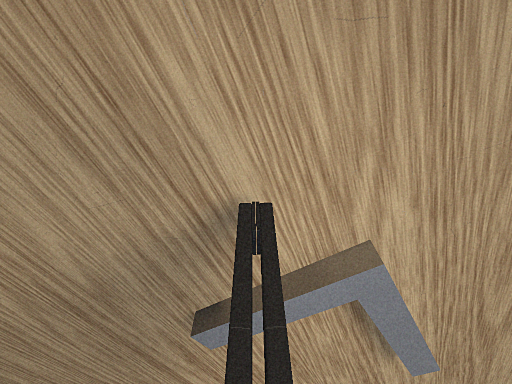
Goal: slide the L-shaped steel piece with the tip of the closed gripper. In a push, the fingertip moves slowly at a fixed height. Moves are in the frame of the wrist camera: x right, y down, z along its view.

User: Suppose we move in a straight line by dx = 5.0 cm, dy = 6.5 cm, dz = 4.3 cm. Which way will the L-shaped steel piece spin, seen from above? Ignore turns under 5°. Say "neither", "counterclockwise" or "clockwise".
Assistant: neither

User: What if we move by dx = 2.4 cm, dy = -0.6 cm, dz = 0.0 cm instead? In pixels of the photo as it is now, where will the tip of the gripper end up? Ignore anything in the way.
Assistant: (311, 199)

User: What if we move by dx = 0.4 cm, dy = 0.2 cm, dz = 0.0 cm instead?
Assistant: (264, 216)
